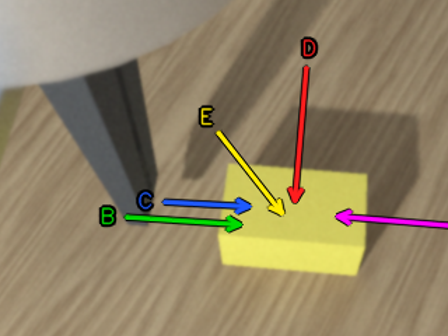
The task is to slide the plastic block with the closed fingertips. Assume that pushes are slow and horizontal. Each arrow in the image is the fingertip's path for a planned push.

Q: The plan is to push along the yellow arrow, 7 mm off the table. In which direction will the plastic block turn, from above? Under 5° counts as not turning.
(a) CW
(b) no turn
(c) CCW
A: c
